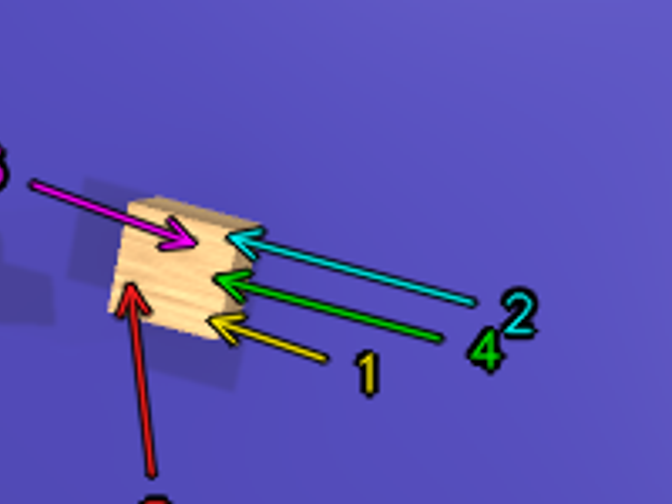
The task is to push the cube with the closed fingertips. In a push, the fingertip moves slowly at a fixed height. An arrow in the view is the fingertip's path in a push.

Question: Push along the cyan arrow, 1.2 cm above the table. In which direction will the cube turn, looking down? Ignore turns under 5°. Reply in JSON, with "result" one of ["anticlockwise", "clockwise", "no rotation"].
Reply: {"result": "anticlockwise"}
